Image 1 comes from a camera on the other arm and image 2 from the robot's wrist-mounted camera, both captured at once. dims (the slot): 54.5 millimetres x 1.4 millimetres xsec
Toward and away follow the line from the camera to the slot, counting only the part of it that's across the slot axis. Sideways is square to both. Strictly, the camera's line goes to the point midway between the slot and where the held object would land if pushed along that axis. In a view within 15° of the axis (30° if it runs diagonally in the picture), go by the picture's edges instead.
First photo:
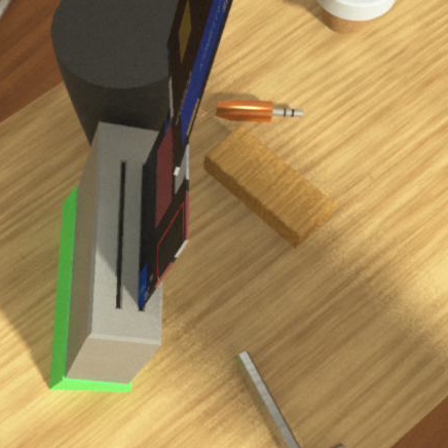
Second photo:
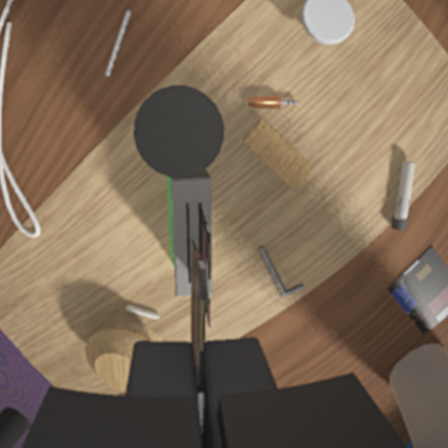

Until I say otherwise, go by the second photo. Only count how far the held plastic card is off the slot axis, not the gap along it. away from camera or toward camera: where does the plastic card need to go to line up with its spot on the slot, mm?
away from camera, 2 mm
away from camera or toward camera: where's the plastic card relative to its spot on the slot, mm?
toward camera, 2 mm
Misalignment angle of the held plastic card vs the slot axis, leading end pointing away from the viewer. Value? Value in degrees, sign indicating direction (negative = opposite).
18
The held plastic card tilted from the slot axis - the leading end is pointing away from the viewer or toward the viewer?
away
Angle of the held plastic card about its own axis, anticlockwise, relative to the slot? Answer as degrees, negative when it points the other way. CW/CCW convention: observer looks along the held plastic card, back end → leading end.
-2
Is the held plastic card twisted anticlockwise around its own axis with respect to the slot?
no
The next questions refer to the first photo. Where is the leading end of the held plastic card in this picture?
(171, 104)
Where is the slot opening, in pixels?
(121, 231)
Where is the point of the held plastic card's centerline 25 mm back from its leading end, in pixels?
(197, 14)
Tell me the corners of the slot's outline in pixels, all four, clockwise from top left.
(122, 163), (126, 164), (120, 304), (116, 304)
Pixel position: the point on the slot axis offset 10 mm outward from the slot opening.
(127, 217)
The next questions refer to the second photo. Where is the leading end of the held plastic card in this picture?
(191, 299)
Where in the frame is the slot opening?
(188, 245)
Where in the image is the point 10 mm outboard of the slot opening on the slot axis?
(189, 251)
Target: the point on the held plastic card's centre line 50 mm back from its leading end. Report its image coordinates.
(195, 340)
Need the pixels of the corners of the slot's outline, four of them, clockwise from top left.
(186, 205), (188, 205), (190, 281), (188, 281)
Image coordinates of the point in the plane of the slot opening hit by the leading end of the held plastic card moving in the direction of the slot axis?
(185, 242)
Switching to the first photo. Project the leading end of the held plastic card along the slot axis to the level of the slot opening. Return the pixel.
(116, 226)
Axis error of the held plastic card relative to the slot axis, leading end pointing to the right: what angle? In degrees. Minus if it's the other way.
8
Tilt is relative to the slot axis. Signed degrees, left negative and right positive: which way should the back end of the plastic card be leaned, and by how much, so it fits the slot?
+8°
